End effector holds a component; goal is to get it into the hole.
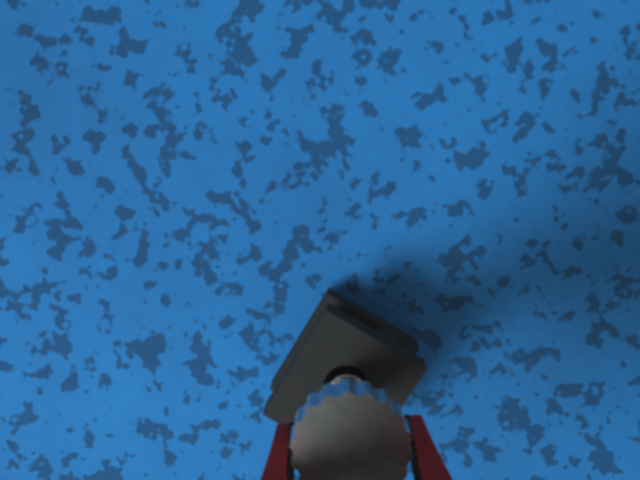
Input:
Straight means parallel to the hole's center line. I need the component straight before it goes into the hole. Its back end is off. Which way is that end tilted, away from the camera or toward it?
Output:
Toward the camera.
